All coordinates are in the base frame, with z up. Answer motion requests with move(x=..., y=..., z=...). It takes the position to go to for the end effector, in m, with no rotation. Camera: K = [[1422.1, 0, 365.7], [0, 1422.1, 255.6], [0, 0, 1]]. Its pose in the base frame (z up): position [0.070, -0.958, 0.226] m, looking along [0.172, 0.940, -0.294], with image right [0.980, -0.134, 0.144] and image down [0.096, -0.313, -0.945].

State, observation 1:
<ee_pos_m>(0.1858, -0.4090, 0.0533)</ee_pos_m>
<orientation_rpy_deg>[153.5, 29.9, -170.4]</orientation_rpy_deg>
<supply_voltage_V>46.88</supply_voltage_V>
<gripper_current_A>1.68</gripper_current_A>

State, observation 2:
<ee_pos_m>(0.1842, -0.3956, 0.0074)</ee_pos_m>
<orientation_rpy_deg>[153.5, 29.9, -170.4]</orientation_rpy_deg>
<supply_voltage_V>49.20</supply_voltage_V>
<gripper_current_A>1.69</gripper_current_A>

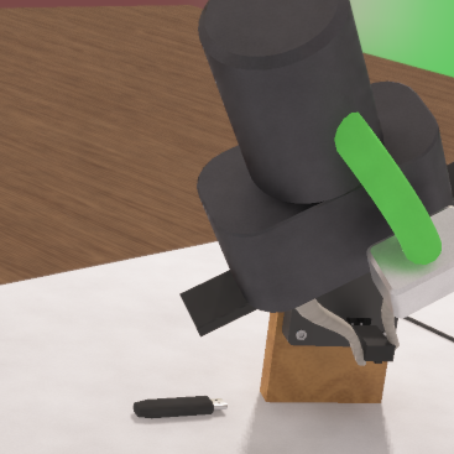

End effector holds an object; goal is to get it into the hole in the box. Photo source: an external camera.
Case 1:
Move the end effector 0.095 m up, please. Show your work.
Now at (0.1842, -0.3956, 0.0074)
Move by (0.0000, 0.0000, 0.0950)
x: 0.1842 + 0.0000 = 0.1842
y: -0.3956 + 0.0000 = -0.3956
z: 0.0074 + 0.0950 = 0.1024
Answer: move(x=0.1842, y=-0.3956, z=0.1024)
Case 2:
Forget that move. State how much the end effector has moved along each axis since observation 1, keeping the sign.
(-0.0016, 0.0134, -0.0459)
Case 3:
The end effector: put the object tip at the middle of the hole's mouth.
move(x=0.1829, y=-0.3878, z=0.0075)
